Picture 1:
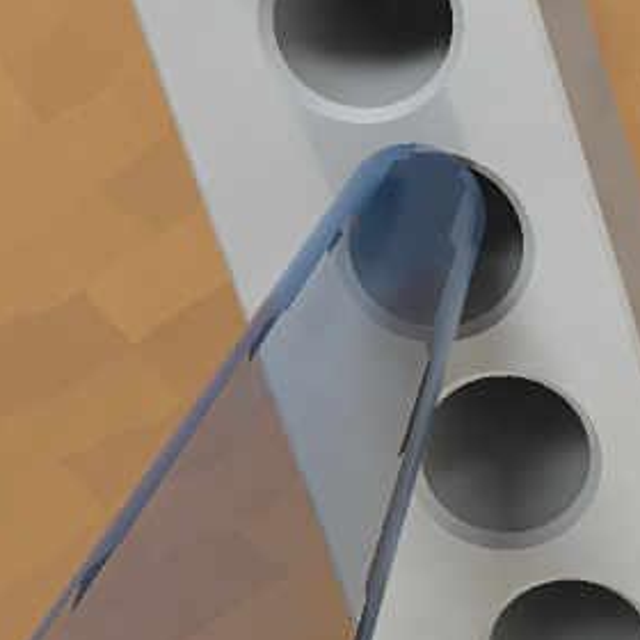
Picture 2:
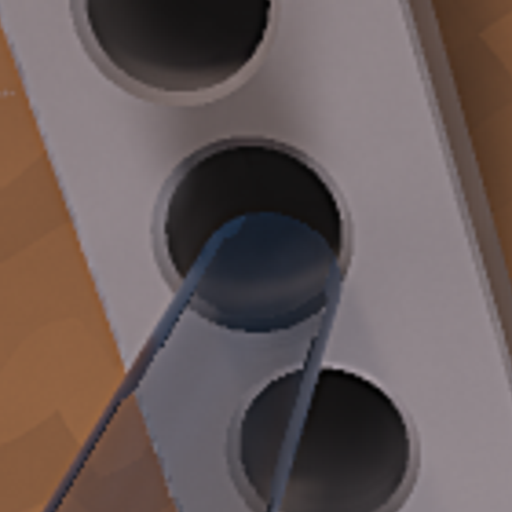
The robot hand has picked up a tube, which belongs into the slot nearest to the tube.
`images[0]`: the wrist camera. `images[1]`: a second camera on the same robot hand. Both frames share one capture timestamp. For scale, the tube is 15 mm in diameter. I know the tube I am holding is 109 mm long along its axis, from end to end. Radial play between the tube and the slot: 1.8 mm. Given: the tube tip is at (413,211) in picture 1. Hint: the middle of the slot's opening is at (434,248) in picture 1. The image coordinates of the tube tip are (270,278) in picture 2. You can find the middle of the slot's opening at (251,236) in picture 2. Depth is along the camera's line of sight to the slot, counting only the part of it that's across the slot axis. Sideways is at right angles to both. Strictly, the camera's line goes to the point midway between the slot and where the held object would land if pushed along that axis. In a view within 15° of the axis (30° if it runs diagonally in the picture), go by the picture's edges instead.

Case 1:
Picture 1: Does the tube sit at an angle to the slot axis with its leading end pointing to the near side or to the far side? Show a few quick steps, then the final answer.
If it were straight, the tube would be seen about 23° from end-on
It's seen about 19° from end-on
Its rear end leans 23 - 19 = 4° to the near side, so its leading end points to the far side
So: far side
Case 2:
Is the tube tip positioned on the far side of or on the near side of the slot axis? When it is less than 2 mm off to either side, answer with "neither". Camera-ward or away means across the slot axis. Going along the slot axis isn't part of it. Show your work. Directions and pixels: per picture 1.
Picture 1: leading end at (413,211), slot at (434,248)
Picture 2: leading end at (270,278), slot at (251,236)
Let g be the gap along the axis, d the offset away from picture 1's camera, and s the offset to the right in picture 1
s ≈ -3.5 mm
In picture 1 it looks -2.7 mm out along the axis: 0.4 g + 0.92 d + 0.03 s = -2.7
In picture 2 it looks 2.9 mm out along the axis: 0.32 g - 0.94 d + 0.09 s = 2.9
Solving: g = 0.8 mm, d = -3.2 mm
So: near side
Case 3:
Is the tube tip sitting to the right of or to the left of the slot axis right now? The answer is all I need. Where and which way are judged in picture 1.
left
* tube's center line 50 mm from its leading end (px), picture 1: (306,440)
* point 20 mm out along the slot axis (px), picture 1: (400,335)
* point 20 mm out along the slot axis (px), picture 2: (216,301)
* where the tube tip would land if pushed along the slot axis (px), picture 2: (271,276)
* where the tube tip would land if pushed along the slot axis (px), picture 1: (414,209)
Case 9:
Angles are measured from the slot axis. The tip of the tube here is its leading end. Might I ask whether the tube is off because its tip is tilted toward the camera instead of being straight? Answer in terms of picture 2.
Yes
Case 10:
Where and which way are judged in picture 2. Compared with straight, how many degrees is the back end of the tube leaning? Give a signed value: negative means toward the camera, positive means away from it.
+4°
